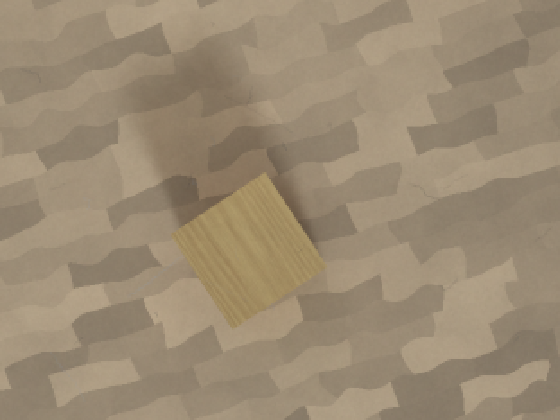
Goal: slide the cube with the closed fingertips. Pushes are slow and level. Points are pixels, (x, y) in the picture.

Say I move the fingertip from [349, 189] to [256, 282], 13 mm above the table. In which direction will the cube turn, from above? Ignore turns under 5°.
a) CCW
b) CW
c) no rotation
b
